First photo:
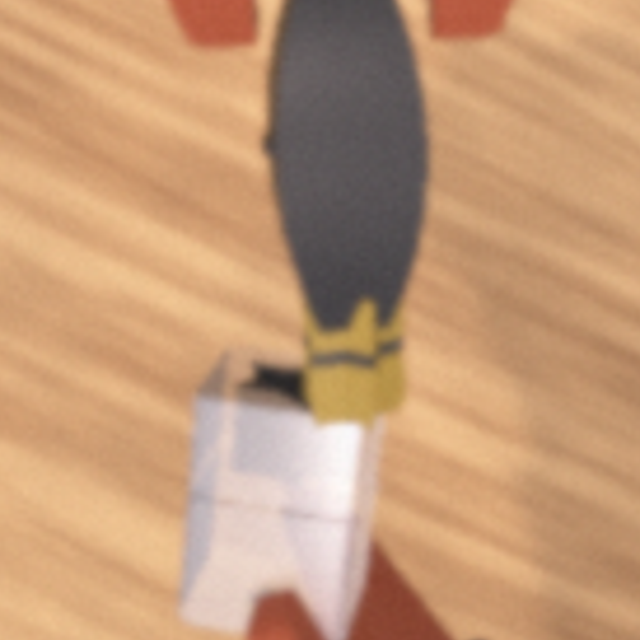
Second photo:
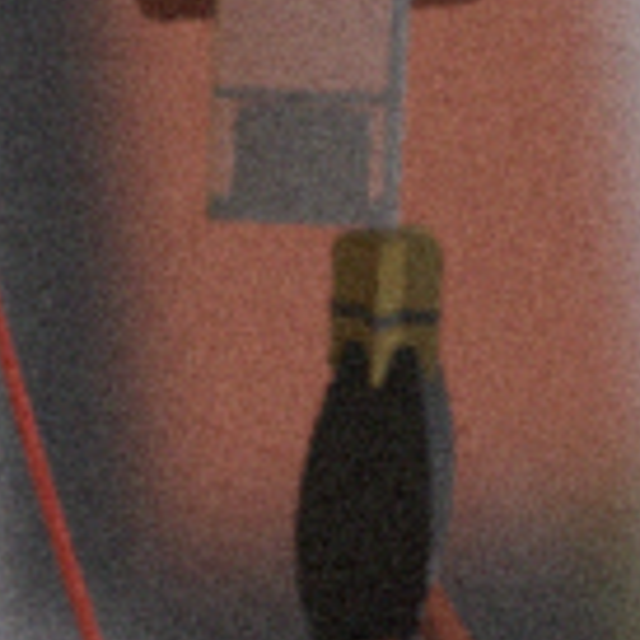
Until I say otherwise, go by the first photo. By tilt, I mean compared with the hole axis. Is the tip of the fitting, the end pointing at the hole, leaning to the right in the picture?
Yes
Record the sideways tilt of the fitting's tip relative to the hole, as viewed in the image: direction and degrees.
Right, 7°
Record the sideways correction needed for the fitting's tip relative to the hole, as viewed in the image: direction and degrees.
Left, 7°
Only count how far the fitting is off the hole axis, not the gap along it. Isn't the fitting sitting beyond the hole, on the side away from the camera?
No
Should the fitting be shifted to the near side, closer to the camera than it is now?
No
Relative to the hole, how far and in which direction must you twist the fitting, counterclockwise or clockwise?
Twist it 16° clockwise.
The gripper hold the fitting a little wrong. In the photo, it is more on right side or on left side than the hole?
Right side
